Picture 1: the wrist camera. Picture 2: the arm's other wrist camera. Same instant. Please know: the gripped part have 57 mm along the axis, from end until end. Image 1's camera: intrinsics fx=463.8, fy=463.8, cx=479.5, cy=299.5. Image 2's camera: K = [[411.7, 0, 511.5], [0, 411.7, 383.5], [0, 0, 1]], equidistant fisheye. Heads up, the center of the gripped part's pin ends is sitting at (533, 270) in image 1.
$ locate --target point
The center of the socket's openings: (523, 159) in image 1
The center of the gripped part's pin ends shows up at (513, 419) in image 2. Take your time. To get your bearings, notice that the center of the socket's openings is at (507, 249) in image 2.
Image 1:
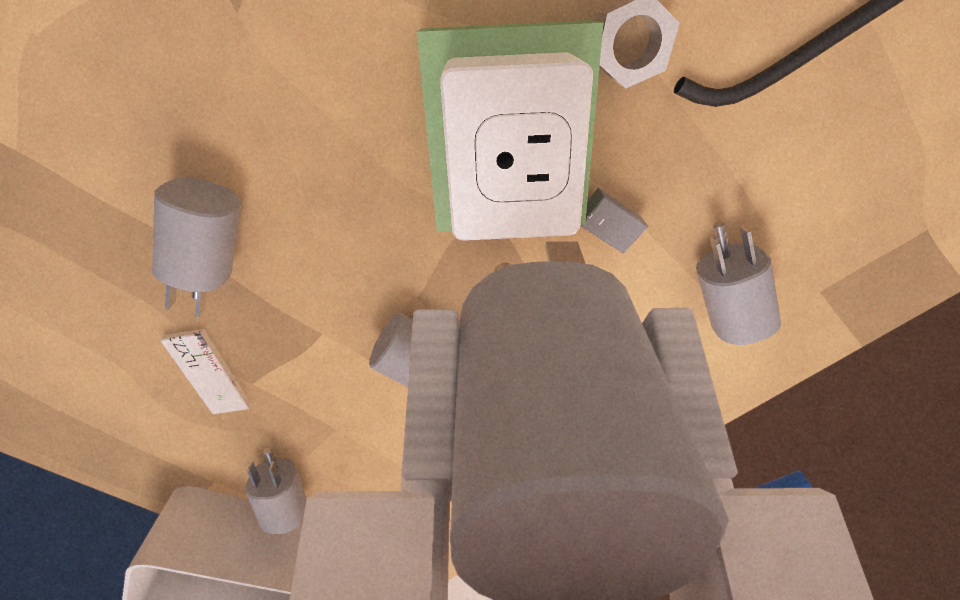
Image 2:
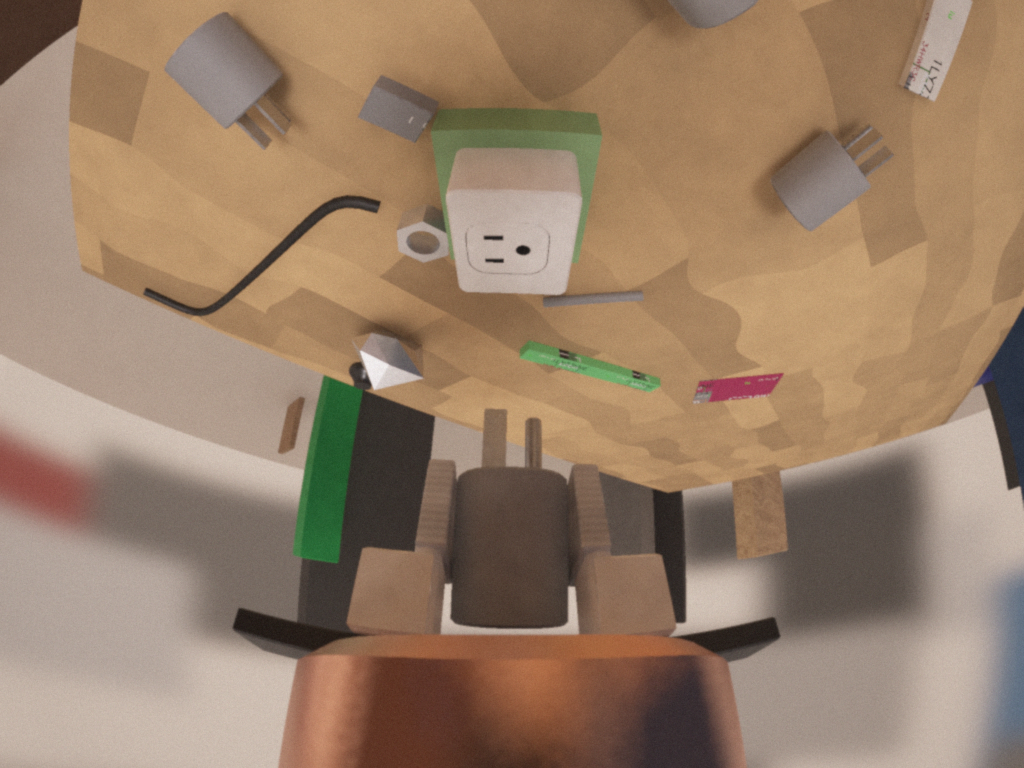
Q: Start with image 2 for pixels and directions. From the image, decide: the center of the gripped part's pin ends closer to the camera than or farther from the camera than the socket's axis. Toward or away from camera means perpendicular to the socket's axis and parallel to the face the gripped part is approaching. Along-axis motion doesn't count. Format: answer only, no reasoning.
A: closer

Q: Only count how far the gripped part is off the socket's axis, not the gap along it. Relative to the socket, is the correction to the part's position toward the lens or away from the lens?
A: Away from the lens

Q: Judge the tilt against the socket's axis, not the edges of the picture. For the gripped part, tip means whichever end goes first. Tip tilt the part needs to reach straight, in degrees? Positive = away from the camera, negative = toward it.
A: -3°

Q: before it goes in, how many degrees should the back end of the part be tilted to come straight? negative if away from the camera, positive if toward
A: -3°

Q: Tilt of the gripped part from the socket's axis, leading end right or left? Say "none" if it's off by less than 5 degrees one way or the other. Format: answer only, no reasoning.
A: none

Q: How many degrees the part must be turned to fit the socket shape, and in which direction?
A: 2° counterclockwise

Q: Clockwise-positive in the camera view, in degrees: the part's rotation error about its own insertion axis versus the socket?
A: 2°

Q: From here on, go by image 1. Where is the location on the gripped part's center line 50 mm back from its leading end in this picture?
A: (574, 496)

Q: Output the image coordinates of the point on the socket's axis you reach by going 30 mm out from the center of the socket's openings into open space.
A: (533, 192)

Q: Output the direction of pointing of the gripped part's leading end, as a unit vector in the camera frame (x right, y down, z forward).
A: [-0.01, -0.60, 0.80]

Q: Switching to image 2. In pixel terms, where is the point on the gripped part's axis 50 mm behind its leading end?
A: (509, 596)

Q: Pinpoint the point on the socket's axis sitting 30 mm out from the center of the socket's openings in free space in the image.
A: (503, 314)

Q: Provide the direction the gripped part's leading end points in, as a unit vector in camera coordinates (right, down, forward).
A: [0.02, -0.88, 0.48]

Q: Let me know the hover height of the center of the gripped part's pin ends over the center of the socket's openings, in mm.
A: 68.3 mm

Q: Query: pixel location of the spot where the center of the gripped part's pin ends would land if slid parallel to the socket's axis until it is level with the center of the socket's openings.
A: (519, 245)

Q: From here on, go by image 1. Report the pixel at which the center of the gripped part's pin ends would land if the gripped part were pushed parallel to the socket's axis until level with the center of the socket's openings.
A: (509, 167)
